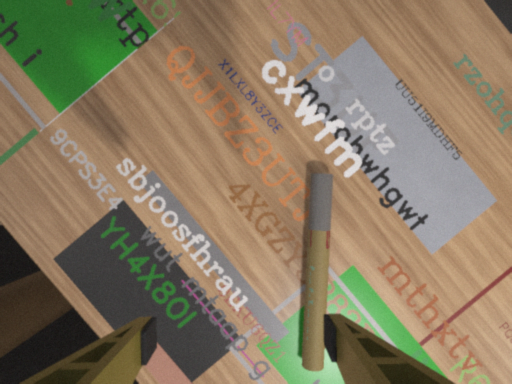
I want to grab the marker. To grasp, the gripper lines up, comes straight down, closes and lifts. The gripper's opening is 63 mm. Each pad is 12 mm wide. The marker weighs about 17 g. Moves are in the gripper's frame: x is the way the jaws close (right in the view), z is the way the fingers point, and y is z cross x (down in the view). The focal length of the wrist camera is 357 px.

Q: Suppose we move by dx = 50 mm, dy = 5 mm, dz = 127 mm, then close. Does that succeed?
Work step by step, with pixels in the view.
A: Open fingertips: (272, 265) and (358, 264)
Their height above the table: 5 mm
Way in: clear.
The fingers overlap it by 11 mm from their tips.
Width at the pads: 15 mm
Once gripped, the pads press on it head-on.
Weight: about 17 g
Center of mass: (317, 270), 3 mm horizontally from the middle of where it's gripped
The pads can hold that.
Answer: Yes.
